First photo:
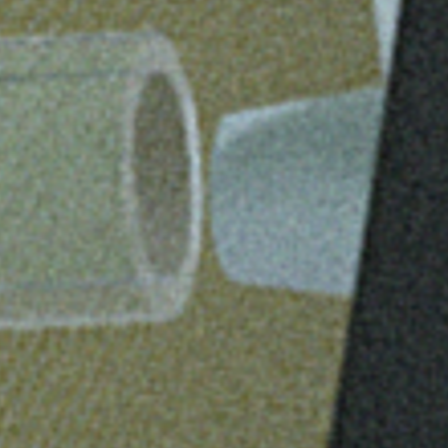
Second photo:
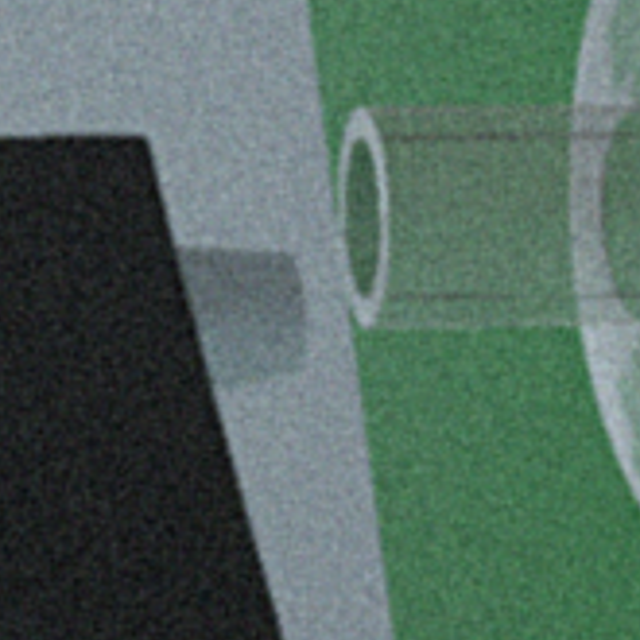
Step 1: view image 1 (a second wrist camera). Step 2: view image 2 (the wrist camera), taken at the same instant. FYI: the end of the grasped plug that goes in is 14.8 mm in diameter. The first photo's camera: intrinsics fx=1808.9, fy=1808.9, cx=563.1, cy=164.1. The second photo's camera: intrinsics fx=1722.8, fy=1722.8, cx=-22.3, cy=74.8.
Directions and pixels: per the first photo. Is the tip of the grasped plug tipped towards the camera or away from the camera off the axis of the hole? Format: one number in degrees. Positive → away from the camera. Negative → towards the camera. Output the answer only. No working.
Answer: 3.1

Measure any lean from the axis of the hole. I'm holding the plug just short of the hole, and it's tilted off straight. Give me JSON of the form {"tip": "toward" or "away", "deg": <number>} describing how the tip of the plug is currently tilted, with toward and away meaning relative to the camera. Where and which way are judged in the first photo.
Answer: {"tip": "away", "deg": 3.1}

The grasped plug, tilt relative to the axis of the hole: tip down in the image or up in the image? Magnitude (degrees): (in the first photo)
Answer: 0.9 degrees up

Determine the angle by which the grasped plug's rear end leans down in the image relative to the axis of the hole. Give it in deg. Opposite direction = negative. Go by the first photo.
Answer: 0.9

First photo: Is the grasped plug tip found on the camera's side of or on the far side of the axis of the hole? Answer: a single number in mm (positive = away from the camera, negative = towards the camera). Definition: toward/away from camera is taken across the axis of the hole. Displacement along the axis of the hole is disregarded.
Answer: -9

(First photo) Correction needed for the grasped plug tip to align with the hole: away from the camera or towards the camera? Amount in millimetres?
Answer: 9 mm away
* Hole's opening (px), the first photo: (164, 175)
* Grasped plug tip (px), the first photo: (234, 197)
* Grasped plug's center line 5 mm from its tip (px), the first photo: (307, 195)
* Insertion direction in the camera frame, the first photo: [-1.00, 0.05, 0.05]
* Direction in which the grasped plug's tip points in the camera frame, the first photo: [-0.99, 0.03, 0.10]
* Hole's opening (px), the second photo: (361, 217)
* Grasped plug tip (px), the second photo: (293, 312)
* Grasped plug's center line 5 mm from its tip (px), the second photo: (240, 316)
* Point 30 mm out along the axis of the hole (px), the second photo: (47, 219)
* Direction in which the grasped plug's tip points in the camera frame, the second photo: [1.00, -0.06, 0.03]
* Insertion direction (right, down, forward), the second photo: [1.00, -0.01, 0.00]
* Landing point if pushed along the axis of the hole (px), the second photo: (369, 312)
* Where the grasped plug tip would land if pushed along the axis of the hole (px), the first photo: (129, 202)
